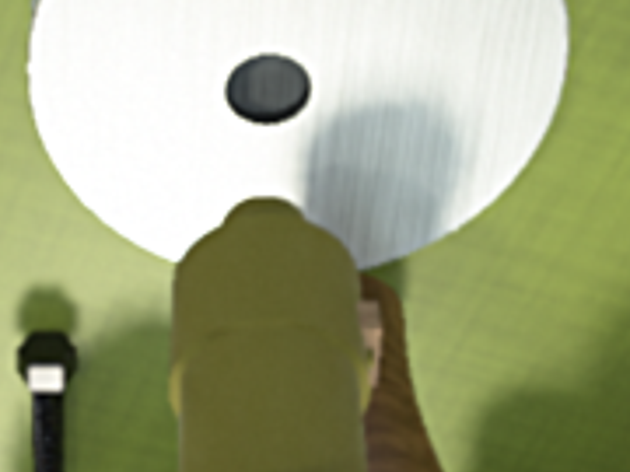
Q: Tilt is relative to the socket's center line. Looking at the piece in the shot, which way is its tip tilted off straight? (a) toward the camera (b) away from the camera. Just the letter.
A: a
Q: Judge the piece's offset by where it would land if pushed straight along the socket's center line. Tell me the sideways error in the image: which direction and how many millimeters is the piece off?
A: Left, 2.6 mm
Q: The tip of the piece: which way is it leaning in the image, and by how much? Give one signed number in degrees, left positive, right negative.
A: -3.3°
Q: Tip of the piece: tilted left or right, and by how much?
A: Right by 3.3°
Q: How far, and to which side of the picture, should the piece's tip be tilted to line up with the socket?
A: 3.3° to the left
